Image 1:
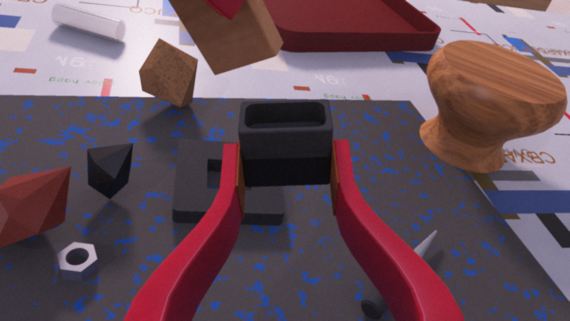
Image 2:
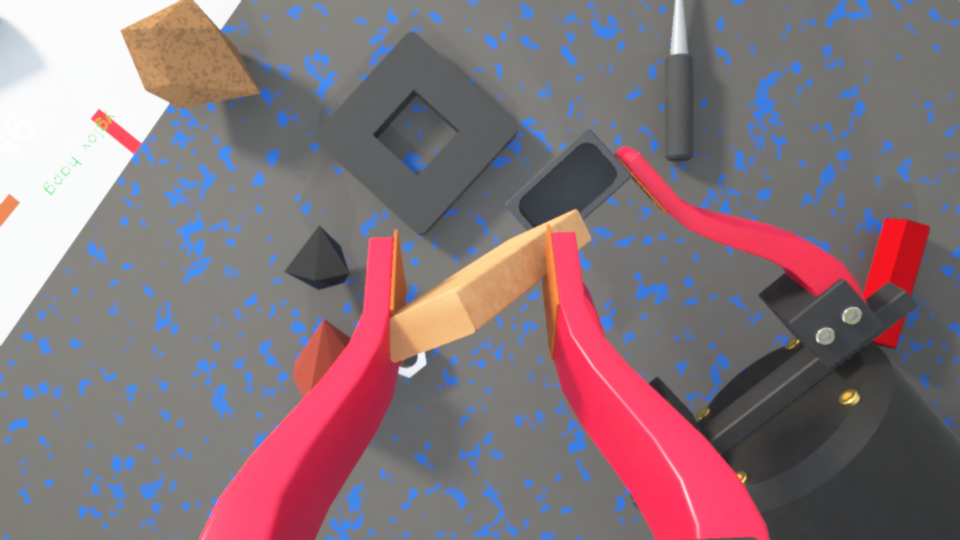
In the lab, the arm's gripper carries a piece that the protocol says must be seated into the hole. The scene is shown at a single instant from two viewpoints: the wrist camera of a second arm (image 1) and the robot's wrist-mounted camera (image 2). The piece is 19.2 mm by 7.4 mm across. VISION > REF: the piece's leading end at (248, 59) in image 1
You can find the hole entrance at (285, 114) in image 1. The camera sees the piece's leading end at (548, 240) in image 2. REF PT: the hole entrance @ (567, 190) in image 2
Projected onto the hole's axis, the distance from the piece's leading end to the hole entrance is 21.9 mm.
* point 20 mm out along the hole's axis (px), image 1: (283, 54)
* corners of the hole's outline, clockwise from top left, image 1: (245, 103), (323, 101), (327, 126), (243, 129)
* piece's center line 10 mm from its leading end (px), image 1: (229, 24)
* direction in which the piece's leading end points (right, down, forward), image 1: [0.42, 0.72, 0.56]
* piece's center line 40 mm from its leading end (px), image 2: (452, 307)
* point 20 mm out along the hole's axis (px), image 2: (564, 194)
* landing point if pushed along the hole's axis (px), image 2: (553, 231)
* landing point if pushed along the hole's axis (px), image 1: (254, 126)
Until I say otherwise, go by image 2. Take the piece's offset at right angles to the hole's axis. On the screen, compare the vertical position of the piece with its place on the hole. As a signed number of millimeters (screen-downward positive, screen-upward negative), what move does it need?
-9.8 mm
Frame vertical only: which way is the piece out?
Toward the bottom
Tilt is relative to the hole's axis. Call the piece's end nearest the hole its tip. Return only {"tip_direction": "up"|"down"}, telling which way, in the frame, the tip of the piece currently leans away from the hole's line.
{"tip_direction": "up"}
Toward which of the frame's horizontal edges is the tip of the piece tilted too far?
Toward the top edge
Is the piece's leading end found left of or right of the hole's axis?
left
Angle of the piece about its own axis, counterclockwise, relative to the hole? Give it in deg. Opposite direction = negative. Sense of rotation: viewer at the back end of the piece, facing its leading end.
-16
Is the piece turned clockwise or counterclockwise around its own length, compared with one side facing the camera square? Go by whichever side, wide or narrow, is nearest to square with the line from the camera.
clockwise
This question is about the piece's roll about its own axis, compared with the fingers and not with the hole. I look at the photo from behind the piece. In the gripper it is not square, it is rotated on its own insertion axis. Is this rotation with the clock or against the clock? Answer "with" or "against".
against
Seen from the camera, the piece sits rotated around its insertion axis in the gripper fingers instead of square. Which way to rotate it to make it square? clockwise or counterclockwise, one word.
clockwise
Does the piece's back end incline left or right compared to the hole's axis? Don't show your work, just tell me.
left
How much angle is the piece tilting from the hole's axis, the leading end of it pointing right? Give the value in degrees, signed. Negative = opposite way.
+21
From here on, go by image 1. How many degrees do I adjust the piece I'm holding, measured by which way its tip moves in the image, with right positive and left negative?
-23°
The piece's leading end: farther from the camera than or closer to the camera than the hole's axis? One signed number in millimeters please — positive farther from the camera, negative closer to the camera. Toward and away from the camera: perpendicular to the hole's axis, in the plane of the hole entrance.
-4.7
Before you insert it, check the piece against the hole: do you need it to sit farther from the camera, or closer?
Farther
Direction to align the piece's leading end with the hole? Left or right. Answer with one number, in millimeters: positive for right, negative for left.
+9.2
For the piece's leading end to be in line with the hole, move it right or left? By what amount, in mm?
right, 9.2 mm
